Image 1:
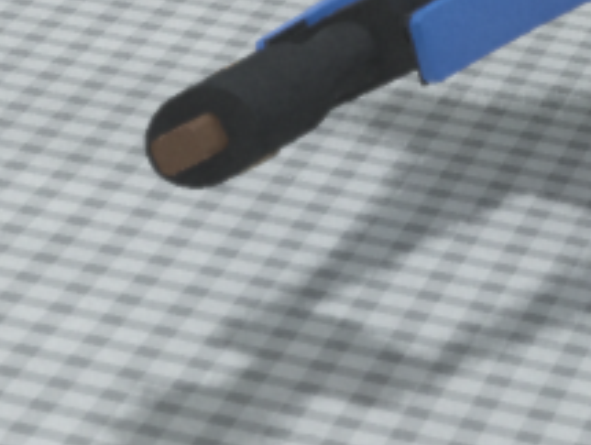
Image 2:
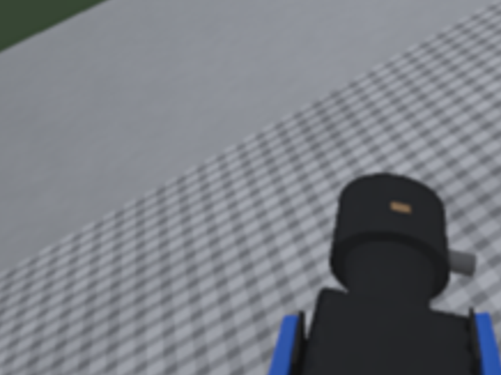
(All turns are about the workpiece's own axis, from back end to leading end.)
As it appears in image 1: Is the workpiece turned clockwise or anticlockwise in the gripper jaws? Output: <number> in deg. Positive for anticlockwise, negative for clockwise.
+13.7
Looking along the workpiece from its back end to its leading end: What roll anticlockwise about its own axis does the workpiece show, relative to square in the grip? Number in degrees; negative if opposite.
-13.7
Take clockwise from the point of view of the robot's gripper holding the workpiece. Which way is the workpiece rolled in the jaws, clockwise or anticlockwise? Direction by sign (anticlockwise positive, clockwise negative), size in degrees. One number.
-13.7
